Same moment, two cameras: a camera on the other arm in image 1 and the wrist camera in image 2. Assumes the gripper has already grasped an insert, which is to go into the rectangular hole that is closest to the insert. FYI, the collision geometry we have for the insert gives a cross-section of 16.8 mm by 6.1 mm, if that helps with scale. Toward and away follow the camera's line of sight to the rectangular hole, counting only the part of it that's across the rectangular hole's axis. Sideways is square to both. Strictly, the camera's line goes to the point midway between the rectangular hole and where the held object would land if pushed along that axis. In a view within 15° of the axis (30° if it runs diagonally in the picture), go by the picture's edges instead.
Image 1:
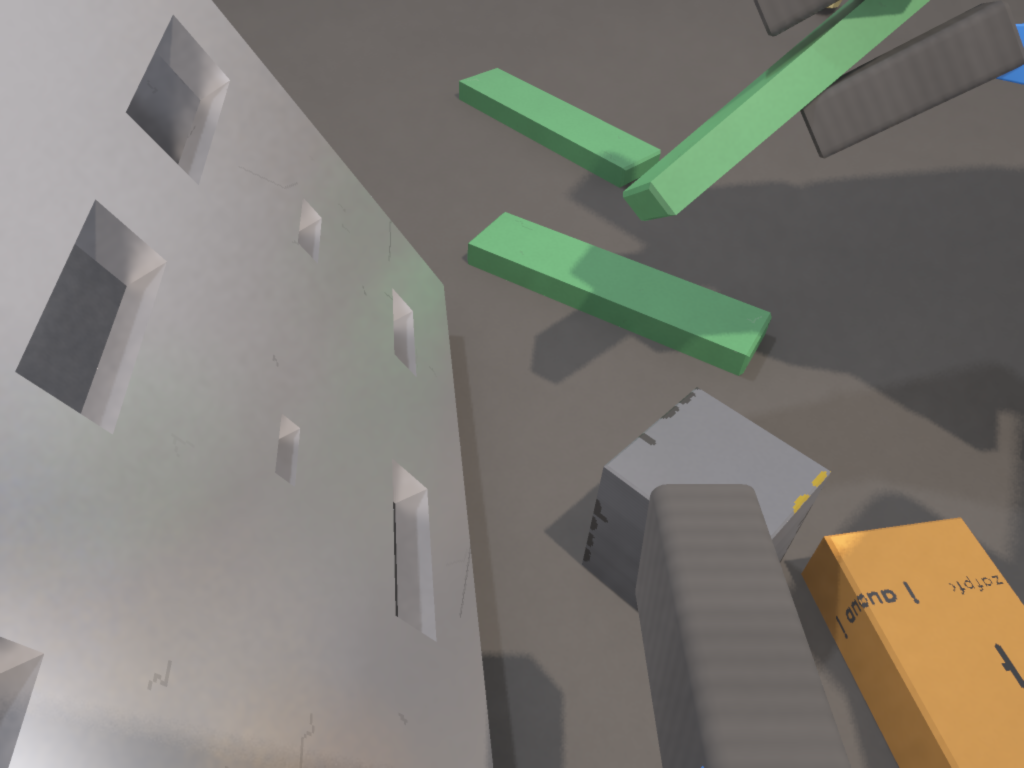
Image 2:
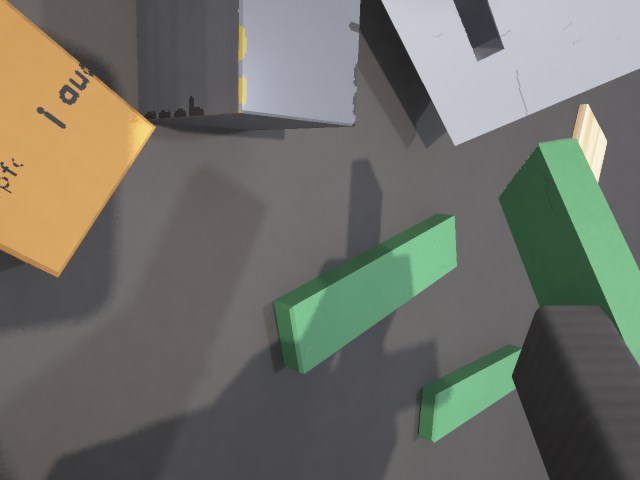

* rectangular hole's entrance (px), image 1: (404, 331)
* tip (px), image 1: (644, 205)
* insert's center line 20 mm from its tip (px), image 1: (742, 122)
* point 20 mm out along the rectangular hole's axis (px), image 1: (505, 278)
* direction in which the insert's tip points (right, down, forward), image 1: [-0.76, 0.64, 0.03]
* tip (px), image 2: (532, 167)
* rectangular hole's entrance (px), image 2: (479, 24)
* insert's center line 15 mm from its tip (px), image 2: (567, 250)
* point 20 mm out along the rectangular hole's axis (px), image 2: (500, 75)
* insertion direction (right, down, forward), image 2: [0.00, -0.77, 0.64]
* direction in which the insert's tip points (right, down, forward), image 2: [-0.20, -0.90, 0.38]
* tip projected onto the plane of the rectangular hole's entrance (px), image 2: (477, 31)
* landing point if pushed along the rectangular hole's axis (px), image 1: (406, 329)
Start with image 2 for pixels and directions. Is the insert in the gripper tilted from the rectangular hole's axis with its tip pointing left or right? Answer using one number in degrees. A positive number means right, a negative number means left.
-1
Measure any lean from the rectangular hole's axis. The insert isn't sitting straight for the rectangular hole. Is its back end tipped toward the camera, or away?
Away
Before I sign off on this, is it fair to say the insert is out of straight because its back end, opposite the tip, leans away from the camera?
Yes
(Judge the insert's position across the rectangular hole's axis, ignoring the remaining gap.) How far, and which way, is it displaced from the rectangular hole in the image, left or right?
1 mm left
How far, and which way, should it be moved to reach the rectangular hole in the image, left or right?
1 mm right
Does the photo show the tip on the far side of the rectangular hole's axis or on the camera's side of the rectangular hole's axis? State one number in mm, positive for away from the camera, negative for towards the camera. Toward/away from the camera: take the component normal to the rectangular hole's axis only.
1
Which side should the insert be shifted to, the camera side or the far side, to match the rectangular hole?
The camera side, 1 mm.
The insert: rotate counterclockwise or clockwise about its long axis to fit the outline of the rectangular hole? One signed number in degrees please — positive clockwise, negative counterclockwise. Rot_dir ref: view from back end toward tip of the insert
-31
